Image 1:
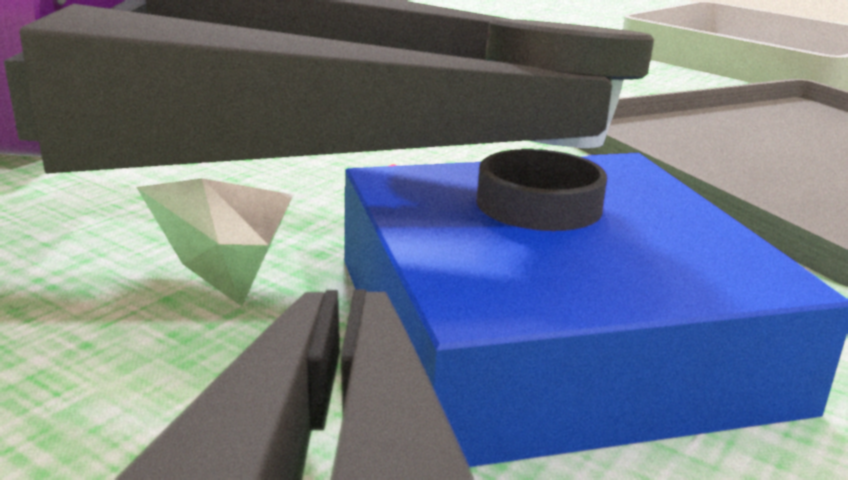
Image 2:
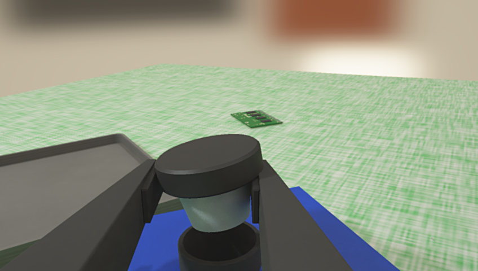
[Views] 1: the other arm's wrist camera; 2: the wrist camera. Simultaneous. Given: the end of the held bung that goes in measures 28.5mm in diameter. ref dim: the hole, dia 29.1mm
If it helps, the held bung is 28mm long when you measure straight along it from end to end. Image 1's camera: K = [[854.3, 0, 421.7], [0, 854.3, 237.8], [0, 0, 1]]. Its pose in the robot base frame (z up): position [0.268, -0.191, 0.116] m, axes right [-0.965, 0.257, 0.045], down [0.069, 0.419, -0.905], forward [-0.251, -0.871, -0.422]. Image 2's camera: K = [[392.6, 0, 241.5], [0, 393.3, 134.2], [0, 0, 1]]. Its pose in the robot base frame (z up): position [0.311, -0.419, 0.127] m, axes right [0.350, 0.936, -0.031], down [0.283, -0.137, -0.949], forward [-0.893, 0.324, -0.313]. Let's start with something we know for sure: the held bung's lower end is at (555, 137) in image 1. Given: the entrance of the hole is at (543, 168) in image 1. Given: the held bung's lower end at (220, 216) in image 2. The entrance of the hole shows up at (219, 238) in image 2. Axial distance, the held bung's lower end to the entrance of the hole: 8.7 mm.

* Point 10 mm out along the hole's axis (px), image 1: (547, 131)
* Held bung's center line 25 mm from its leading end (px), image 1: (569, 37)
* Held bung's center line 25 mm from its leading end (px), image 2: (208, 156)
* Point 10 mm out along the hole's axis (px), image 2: (218, 216)
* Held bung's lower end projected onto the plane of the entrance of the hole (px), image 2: (221, 235)
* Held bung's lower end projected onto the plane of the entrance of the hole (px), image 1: (552, 170)
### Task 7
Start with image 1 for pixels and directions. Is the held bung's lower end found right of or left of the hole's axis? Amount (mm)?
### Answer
Right, 2.3 mm
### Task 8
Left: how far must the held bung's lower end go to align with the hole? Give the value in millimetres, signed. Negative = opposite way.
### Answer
2.3
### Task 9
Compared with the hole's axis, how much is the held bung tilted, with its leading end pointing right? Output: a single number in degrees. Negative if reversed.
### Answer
-1
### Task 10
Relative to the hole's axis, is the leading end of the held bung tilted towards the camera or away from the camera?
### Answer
Towards
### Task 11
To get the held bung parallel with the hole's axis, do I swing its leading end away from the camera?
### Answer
Yes
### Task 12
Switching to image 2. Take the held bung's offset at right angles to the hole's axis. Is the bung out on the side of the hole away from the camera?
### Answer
Yes
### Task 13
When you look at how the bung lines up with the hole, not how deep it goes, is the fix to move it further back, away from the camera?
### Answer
No
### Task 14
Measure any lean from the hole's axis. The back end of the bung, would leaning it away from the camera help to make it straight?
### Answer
No
